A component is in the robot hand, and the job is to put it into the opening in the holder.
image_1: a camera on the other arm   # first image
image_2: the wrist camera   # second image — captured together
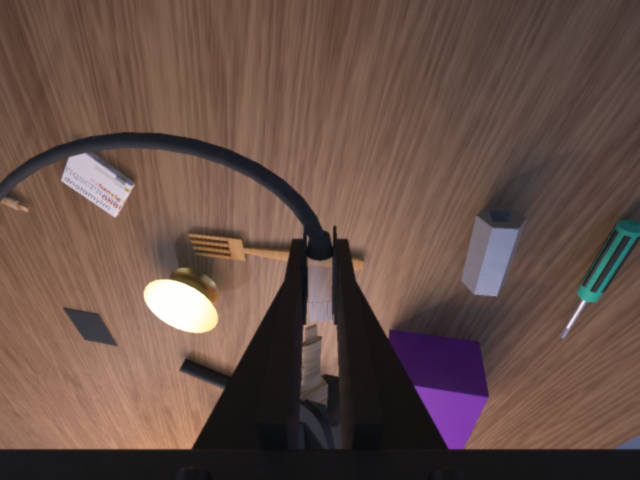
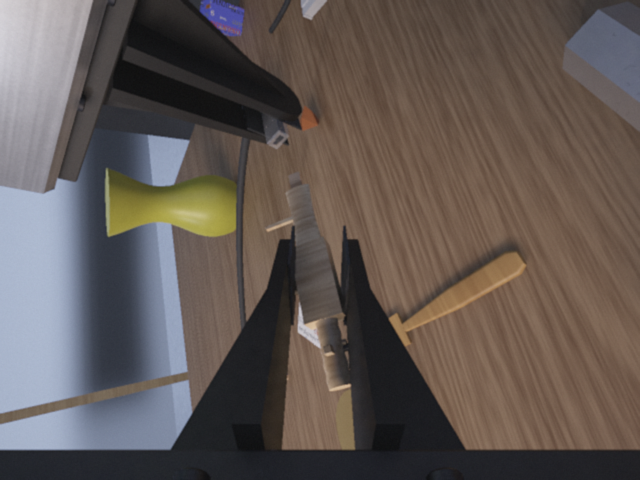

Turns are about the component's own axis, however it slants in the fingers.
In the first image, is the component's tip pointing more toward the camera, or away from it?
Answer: toward
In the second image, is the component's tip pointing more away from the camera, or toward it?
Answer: away
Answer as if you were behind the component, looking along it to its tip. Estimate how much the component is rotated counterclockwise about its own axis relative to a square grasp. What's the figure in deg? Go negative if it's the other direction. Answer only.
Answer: +19.7
